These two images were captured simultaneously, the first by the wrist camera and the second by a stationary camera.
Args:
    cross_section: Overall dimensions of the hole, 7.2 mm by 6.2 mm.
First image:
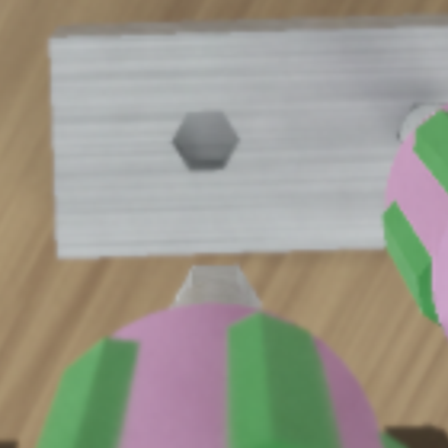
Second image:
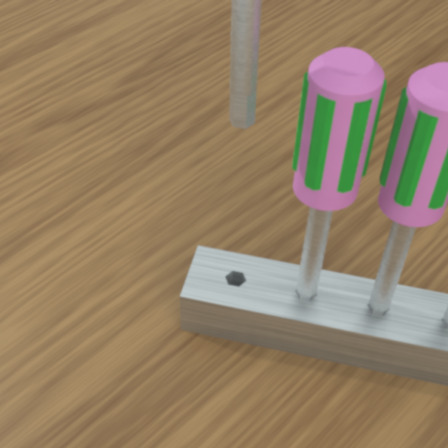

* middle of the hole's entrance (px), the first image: (205, 140)
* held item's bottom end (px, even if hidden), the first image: (216, 302)
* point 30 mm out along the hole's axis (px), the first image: (210, 181)
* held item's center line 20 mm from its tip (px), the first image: (215, 352)
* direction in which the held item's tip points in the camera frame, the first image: [-0.03, -0.06, 1.00]
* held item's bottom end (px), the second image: (241, 122)
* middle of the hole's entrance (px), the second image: (235, 278)
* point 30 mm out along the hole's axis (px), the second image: (239, 213)
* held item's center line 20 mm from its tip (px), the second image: (244, 51)
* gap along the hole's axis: 66.1 mm
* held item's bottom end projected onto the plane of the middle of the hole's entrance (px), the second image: (232, 287)
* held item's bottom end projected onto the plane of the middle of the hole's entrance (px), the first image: (204, 179)
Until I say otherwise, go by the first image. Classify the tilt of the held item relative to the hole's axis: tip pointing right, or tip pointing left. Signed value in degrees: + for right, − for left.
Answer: 1.2
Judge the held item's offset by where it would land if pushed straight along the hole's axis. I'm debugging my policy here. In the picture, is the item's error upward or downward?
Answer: Downward
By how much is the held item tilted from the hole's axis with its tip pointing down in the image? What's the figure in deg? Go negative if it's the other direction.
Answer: 1.7
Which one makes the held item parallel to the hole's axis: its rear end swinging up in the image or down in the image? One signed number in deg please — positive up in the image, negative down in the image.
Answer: -1.7
